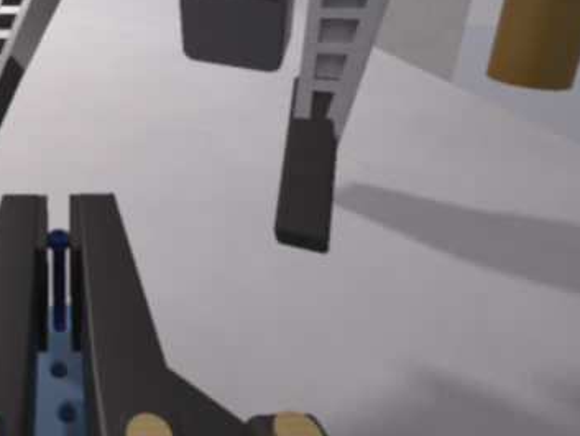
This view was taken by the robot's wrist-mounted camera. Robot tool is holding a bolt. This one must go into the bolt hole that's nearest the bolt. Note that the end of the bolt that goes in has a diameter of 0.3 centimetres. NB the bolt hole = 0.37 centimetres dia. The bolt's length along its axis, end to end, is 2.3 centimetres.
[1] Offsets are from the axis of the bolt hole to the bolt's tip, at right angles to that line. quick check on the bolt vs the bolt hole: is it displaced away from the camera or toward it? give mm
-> away from the camera, 2.0 mm

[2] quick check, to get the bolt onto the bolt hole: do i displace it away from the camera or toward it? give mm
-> toward the camera, 2.0 mm
